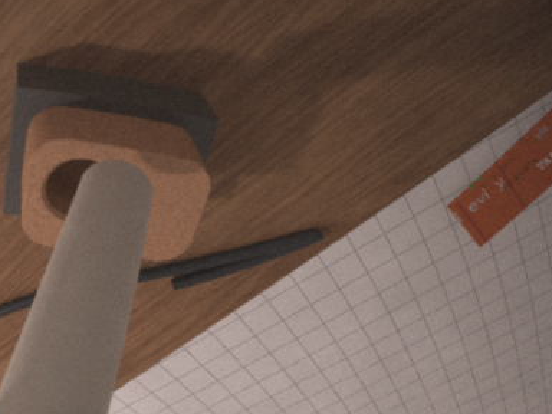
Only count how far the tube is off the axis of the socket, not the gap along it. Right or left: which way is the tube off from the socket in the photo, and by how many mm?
Right, 11 mm
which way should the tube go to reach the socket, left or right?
left
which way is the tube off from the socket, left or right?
right
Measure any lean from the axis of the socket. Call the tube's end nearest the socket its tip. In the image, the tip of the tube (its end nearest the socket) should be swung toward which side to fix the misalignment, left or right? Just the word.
left
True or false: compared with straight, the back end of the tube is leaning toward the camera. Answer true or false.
true
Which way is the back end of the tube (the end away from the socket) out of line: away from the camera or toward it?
Toward it
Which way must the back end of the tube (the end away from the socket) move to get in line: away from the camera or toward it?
Away from the camera
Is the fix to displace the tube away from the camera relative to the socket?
Yes
